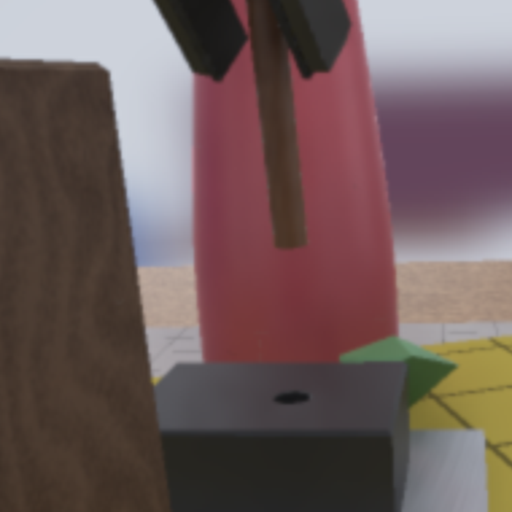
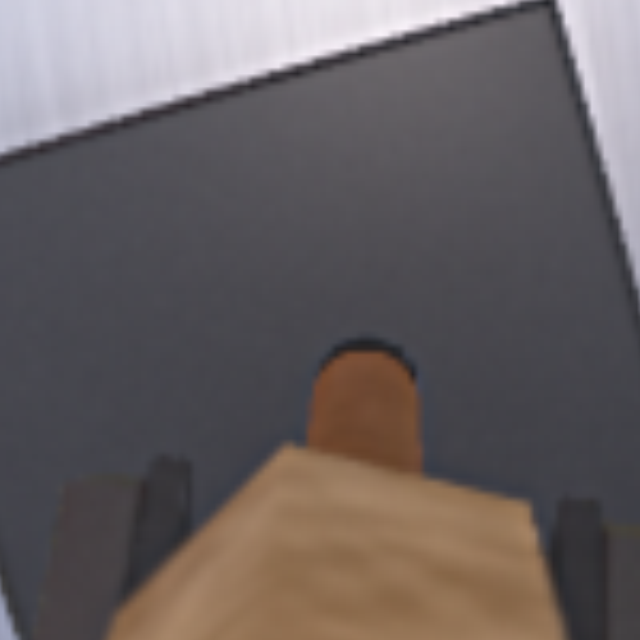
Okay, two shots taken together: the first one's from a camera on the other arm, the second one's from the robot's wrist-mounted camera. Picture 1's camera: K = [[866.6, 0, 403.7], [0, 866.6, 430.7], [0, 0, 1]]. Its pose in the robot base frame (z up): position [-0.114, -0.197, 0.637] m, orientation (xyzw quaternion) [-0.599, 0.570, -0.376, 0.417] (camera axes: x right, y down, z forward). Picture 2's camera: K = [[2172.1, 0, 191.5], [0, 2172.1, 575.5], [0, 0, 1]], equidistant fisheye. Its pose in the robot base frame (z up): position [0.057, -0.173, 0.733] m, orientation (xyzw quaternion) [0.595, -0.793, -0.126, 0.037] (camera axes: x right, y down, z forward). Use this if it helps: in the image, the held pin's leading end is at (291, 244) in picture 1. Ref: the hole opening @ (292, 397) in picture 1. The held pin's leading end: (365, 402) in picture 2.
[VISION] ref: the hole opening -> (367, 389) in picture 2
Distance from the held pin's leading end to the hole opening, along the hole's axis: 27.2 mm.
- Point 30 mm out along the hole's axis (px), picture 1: (279, 231)
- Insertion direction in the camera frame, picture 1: [0.02, 0.93, 0.37]
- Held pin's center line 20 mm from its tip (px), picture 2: (361, 505)
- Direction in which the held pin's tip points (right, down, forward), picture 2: [0.09, -0.32, 0.94]
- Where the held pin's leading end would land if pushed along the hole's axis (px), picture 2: (370, 336)
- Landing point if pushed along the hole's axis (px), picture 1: (301, 391)
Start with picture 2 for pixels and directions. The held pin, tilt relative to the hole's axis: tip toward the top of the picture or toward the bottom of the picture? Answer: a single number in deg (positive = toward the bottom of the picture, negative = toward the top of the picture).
-5
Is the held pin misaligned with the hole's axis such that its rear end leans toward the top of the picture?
No
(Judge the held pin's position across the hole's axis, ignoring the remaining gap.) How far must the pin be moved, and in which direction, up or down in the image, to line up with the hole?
3.7 mm down
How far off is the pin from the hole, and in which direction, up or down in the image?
3.7 mm up
